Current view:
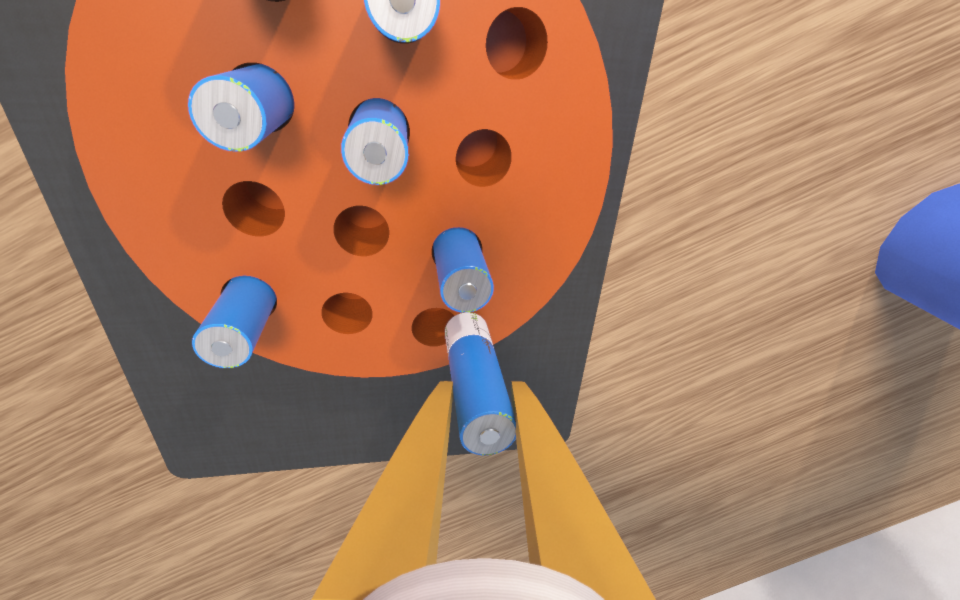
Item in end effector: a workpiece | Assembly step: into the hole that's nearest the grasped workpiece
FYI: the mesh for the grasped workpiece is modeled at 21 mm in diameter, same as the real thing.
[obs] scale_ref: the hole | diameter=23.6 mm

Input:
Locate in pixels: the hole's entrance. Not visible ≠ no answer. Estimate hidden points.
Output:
(435, 327)
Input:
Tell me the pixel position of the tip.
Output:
(466, 330)
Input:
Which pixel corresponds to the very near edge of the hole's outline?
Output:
(431, 308)
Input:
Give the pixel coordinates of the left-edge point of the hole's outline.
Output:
(411, 331)
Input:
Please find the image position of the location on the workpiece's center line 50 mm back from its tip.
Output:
(481, 397)
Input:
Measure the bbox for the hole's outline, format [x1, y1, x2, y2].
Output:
[411, 307, 458, 346]
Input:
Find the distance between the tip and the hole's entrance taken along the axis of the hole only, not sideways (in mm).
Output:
7.7 mm
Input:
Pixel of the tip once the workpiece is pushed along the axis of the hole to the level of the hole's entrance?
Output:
(464, 322)
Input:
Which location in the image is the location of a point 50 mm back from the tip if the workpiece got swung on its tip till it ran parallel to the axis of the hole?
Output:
(482, 402)
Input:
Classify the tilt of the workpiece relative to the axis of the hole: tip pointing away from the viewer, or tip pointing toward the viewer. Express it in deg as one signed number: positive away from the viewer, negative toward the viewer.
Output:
+3
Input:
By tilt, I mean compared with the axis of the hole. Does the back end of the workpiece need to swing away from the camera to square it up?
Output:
Yes
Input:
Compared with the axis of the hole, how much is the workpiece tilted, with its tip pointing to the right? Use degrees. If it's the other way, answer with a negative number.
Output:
0
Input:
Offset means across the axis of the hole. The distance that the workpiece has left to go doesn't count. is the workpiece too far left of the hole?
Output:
no
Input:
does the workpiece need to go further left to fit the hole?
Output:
yes
